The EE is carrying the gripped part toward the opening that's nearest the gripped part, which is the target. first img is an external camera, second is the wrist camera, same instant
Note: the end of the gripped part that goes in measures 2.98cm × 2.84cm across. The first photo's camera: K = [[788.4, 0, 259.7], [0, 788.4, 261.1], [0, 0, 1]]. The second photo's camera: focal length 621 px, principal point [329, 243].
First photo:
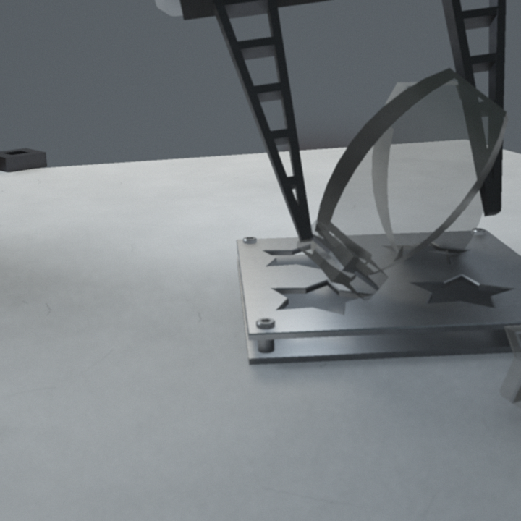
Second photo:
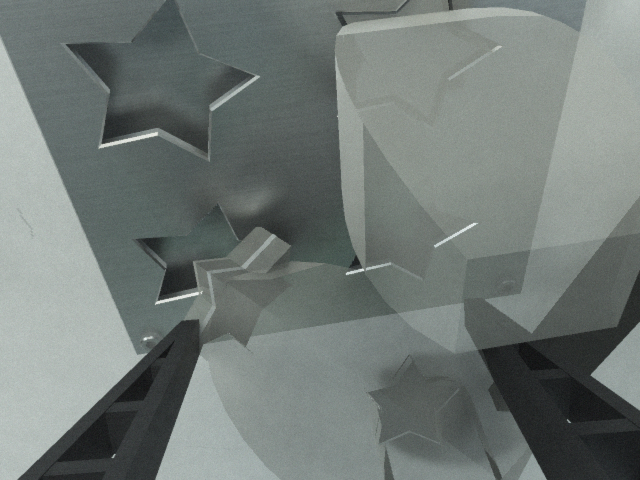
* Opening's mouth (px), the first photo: [318, 296]
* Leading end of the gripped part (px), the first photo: [330, 270]
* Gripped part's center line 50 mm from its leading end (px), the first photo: [432, 149]
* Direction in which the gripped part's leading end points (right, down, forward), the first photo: [-0.61, 0.75, 0.23]
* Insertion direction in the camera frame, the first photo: [0.02, 0.96, 0.29]
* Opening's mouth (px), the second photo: [207, 263]
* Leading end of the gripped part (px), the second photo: [226, 285]
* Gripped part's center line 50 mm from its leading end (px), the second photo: [404, 414]
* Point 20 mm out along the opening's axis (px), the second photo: [209, 328]
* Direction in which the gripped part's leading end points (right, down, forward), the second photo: [-0.75, -0.45, 0.49]
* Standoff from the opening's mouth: 9 mm
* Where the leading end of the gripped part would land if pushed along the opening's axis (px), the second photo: [225, 259]
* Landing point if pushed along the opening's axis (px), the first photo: [330, 295]
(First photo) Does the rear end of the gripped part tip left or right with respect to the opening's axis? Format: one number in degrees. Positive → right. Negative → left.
39
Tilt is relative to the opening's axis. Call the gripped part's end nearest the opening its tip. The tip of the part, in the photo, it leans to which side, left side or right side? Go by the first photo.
left
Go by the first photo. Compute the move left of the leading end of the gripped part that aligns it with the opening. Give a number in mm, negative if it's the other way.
4
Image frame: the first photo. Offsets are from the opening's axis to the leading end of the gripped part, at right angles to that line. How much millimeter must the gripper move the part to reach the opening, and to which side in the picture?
4 mm to the left
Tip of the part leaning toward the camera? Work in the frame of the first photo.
Yes
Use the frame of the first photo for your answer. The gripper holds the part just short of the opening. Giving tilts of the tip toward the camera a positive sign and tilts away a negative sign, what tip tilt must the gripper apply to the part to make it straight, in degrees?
-4°
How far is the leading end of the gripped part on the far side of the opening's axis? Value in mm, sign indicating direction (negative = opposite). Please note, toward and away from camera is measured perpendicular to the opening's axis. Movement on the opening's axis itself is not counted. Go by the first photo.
1
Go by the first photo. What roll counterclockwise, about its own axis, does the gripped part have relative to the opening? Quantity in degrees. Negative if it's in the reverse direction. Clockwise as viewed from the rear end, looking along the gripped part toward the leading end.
-28
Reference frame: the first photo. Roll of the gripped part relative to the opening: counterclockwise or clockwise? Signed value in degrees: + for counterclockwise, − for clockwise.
-28
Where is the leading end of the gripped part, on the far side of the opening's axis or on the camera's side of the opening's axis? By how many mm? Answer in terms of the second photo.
Camera's side, 1 mm
